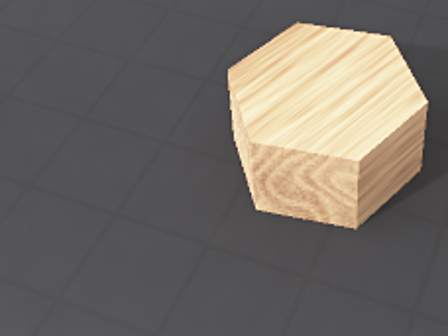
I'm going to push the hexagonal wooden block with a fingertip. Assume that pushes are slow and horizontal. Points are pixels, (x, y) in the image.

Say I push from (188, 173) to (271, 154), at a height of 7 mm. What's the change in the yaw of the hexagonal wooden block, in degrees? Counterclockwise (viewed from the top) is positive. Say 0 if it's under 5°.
0
